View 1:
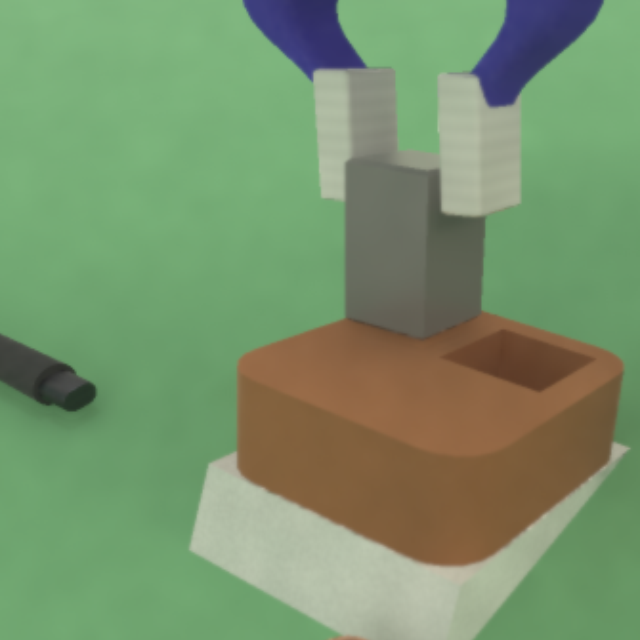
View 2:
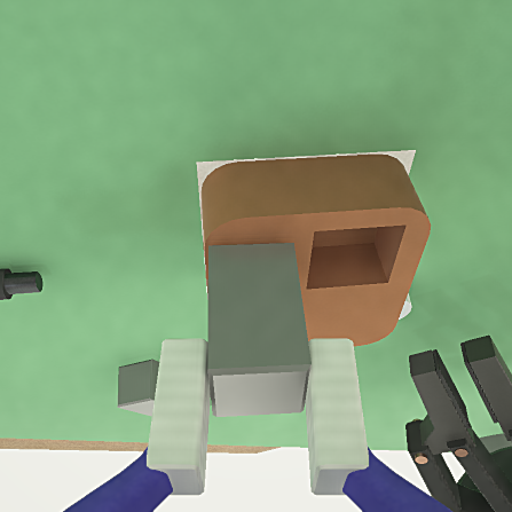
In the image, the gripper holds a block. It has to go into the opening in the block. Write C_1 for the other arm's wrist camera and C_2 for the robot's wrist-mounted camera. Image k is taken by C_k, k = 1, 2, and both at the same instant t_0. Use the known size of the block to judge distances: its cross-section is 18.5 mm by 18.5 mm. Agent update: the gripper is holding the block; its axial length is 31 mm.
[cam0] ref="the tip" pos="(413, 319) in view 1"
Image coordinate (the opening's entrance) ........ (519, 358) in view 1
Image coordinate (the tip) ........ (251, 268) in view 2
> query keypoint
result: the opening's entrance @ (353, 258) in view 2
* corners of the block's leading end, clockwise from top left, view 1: (351, 320), (406, 301), (474, 318), (422, 340)
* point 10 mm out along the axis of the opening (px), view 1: (525, 306)
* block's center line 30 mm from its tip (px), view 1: (418, 164)
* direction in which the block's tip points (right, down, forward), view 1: [-0.06, 0.95, 0.31]
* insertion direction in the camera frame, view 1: [-0.11, 0.94, 0.33]
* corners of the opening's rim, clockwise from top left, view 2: (314, 231), (406, 225), (388, 282), (306, 289)
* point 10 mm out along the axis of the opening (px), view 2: (364, 293)
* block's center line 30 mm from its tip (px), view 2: (259, 390)
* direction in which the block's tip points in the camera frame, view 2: [-0.06, -0.72, 0.70]
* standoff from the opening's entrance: 0.6 mm
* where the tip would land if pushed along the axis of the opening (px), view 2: (250, 266)
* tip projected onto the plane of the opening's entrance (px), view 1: (413, 322)
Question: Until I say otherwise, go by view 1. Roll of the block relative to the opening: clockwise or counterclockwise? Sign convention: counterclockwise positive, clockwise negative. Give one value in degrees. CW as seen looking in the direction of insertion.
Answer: 0
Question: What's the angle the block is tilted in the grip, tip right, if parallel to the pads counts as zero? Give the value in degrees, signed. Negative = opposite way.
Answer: -3
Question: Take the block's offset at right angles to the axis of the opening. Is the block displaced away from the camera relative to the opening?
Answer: Yes
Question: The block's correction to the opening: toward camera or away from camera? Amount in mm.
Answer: Toward camera, 13.3 mm.
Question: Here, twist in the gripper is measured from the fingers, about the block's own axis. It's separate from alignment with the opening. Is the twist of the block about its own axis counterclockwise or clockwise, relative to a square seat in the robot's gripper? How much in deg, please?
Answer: clockwise, 1 degree
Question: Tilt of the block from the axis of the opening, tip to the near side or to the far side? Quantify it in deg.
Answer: near side, 2 degrees
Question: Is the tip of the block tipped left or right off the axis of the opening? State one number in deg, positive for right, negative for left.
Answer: +3
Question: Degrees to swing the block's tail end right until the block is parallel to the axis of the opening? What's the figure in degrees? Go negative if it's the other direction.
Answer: +3
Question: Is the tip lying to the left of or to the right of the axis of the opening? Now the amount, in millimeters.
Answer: left, 20.3 mm
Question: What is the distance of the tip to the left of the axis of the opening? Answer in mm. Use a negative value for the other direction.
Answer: +20.3
